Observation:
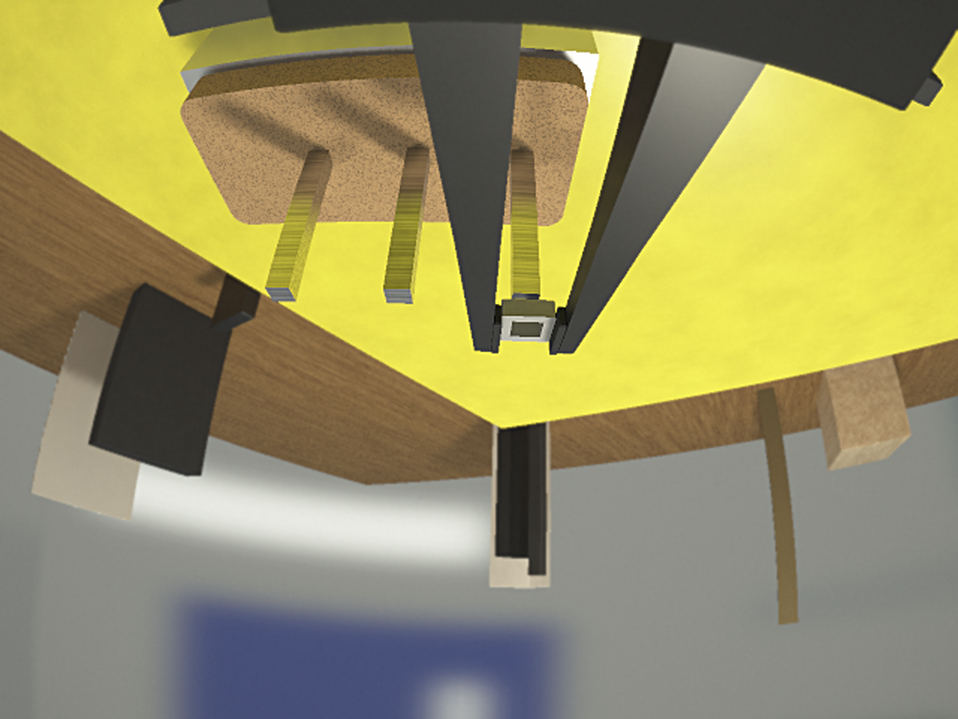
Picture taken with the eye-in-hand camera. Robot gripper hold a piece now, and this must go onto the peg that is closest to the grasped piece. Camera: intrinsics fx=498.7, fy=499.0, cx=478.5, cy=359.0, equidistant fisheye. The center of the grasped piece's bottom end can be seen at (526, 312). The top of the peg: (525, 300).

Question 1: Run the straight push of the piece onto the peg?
Yes. It's lined up and straight, so guide it straight on.
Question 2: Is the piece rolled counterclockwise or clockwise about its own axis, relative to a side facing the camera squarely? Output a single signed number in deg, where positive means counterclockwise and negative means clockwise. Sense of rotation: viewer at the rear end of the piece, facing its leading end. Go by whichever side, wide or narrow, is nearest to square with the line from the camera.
-7
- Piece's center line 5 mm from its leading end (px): (526, 327)
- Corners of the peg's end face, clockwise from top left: (512, 292), (540, 294), (537, 308), (510, 307)
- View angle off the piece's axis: 60°
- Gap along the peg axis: 3.9 mm
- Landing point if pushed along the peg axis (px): (525, 301)
